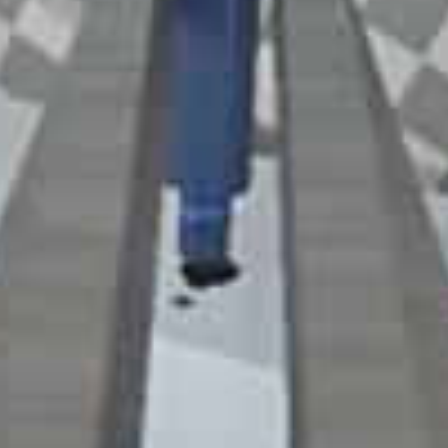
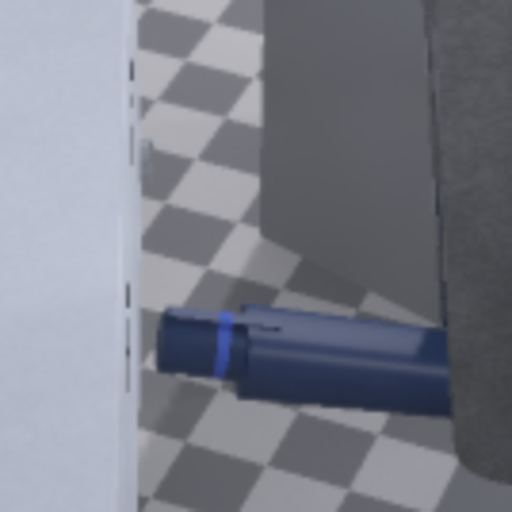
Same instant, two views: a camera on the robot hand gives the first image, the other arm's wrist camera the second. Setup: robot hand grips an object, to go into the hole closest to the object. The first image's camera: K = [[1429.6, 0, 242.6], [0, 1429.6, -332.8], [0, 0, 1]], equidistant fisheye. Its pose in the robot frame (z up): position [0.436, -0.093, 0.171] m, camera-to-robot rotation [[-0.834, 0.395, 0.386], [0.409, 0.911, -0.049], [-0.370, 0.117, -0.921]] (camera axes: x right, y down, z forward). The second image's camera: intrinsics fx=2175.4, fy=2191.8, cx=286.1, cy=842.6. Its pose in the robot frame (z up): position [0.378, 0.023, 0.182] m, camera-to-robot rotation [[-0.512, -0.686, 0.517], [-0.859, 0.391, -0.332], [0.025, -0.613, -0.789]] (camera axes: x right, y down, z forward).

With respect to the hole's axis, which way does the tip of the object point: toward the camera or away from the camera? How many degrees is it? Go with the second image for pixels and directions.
Toward, 9°
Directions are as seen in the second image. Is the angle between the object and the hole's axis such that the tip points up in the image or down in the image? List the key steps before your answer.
Tip at (159, 342)
20 mm back along its center line: (378, 366)
If it were straight, that would be at (385, 342)
The difference has a component of 24.6 px down in the image
At about 11.54 px/mm, that's 24.6 / 11.54 = 2.1 mm
Its back end leans asin(2.1 / 20) = 6° that way, so its tip points up in the image
Final answer: Up
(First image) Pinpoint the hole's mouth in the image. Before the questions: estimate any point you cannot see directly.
(209, 270)
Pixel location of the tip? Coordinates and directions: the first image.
(202, 253)
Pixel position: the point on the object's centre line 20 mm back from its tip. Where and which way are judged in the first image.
(214, 60)
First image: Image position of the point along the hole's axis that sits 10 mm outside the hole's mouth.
(213, 185)
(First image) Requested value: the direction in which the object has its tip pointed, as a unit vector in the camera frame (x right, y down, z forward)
[-0.06, 1.00, -0.05]
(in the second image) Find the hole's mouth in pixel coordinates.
(128, 357)
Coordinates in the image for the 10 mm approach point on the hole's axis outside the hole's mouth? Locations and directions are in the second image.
(240, 357)
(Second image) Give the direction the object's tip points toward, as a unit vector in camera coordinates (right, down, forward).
[-0.97, -0.06, -0.22]
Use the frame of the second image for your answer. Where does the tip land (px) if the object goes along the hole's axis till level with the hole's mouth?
(127, 342)
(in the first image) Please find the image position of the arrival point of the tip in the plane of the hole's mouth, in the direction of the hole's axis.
(201, 276)
